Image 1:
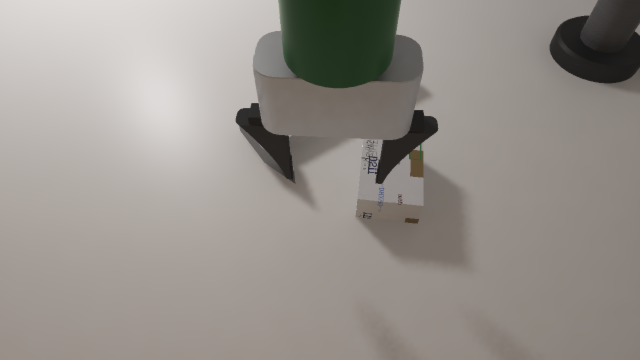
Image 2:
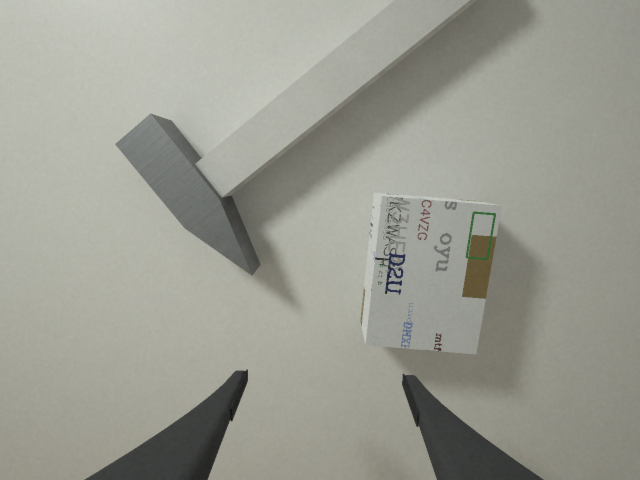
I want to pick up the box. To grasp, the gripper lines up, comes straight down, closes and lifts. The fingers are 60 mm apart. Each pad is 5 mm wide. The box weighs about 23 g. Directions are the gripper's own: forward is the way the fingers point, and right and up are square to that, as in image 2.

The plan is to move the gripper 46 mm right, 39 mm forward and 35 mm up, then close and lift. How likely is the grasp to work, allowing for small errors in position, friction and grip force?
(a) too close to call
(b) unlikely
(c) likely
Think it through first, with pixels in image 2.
Open fingertips: [360, 265] and [486, 268]
Their height above the table: 14 mm
Way in: clear.
The fingers overlap it by 14 mm from their tips.
Width at the pads: 50 mm
Once gripped, the pads press on it head-on.
Weight: about 23 g
Center of mass: [422, 270], 2 mm horizontally from the middle of where it's gripped
The pads can hold that.
Answer: c

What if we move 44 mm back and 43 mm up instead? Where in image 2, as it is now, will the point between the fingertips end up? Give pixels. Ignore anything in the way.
[325, 319]

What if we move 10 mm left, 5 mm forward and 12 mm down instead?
[300, 397]

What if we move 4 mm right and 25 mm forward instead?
[335, 346]
